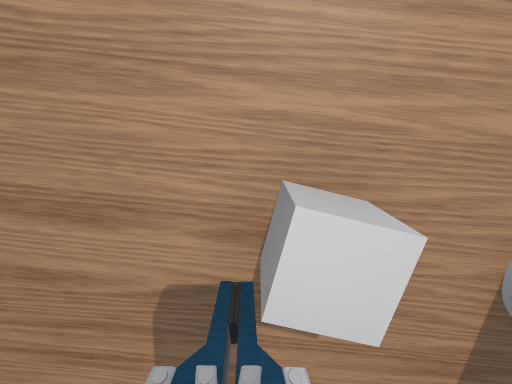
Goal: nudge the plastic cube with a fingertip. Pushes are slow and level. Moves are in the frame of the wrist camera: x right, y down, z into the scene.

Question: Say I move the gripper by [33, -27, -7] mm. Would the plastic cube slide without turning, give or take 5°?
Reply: No
